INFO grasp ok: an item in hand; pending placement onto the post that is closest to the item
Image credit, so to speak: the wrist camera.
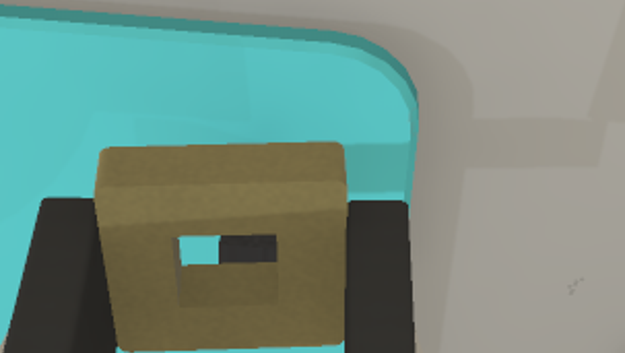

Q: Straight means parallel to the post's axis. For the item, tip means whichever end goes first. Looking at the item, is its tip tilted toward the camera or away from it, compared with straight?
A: toward
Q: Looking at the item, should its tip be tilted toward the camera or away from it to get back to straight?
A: away
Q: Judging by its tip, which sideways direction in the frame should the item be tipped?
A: Right
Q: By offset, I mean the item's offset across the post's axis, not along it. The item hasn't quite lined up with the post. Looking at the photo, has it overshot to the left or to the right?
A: It has overshot to the left.
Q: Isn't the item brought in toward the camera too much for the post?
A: Yes
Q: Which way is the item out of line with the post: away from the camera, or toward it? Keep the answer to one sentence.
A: It is out of line toward the camera.
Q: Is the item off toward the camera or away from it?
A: toward
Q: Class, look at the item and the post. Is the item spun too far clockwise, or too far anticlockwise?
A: anticlockwise
